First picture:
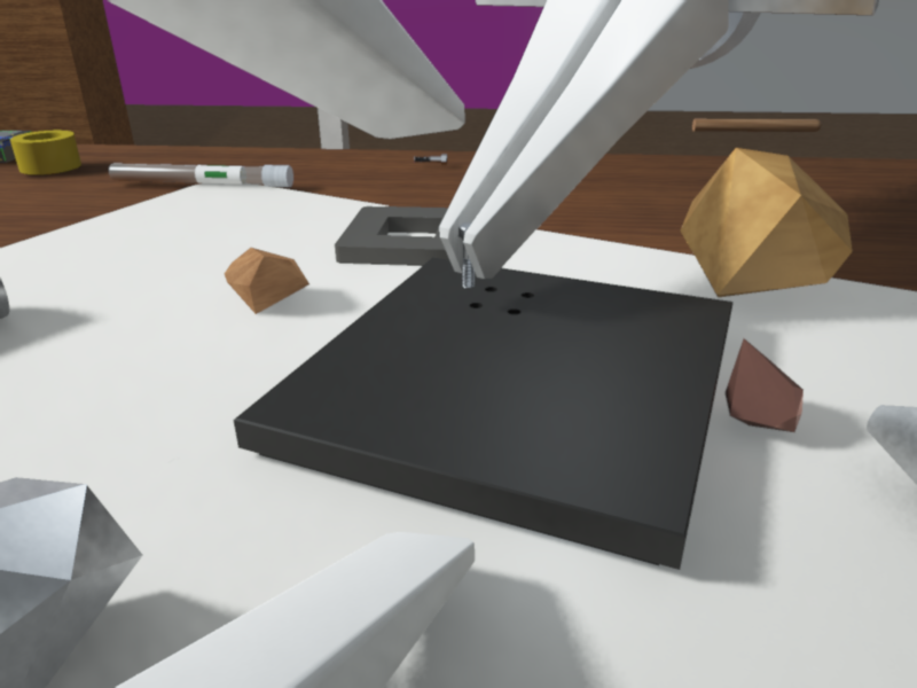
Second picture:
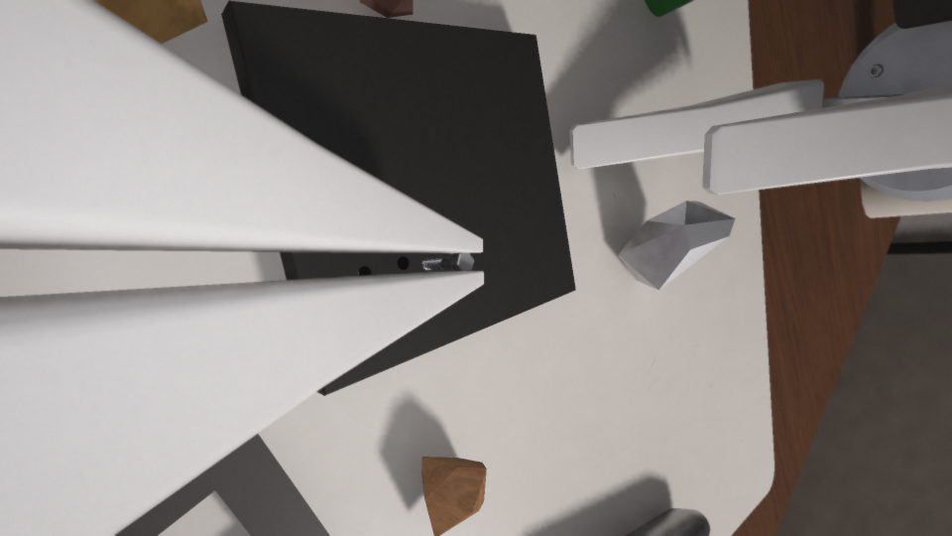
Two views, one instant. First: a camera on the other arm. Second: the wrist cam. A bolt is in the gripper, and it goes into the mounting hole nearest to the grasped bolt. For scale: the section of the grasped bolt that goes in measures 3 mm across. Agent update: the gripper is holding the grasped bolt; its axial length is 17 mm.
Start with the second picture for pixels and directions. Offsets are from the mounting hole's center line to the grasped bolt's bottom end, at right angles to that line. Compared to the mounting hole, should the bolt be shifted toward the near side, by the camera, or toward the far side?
Toward the near side, 3.0 mm.

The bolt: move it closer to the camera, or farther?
Closer

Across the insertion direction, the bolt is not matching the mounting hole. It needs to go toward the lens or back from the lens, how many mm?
Toward the lens, 3.0 mm.
